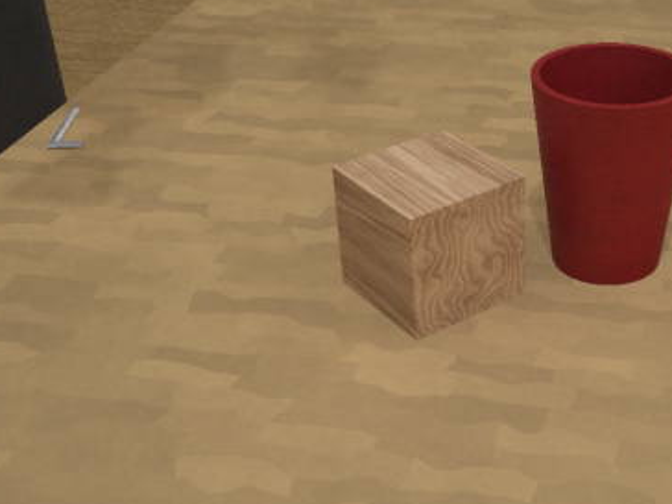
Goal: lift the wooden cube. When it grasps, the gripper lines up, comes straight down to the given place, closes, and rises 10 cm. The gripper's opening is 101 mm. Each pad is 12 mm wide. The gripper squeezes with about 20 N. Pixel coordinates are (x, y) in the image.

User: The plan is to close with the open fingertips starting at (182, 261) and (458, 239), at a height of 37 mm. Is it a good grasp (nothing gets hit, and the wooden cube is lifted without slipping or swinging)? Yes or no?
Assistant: No
